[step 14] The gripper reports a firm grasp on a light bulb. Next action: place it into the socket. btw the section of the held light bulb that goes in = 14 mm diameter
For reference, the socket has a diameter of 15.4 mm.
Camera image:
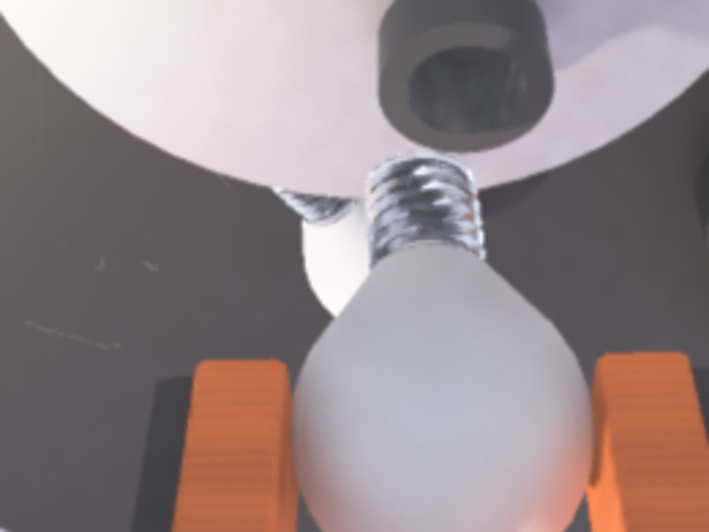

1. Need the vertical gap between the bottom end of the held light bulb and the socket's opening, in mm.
11 mm
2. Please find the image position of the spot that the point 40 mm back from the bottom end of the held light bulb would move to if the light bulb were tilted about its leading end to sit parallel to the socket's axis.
(428, 482)
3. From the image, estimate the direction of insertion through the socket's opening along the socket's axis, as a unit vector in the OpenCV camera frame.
[-0.01, -0.68, 0.74]
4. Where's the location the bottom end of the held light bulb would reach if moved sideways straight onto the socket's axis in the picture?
(470, 150)
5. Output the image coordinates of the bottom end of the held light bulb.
(419, 182)
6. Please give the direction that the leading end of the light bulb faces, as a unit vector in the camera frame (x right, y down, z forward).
[-0.06, -0.74, 0.67]
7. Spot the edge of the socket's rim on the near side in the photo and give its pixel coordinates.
(464, 46)
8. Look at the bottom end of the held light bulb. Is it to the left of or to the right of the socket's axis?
left
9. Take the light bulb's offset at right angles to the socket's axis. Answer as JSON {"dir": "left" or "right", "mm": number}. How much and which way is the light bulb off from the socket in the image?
{"dir": "left", "mm": 6}
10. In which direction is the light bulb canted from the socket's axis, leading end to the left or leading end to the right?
left
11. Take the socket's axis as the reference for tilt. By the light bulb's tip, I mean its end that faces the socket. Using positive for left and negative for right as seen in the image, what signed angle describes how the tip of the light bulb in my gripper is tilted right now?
2.5°
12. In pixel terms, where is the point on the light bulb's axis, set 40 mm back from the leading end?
(447, 498)
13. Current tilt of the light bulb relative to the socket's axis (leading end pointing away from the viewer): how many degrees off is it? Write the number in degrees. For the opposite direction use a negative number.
-5.6
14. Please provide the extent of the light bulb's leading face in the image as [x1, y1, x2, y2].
[365, 148, 472, 214]
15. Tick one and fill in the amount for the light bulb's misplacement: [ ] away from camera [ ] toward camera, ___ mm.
Away from camera, 5 mm
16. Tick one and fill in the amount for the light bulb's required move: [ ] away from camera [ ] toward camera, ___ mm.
Toward camera, 5 mm
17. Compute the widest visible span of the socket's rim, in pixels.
120 px
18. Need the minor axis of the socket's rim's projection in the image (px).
87 px
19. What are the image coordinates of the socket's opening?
(466, 91)
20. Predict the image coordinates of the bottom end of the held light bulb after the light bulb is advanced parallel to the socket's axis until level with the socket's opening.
(417, 123)
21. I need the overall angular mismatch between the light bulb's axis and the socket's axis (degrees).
6.2 deg
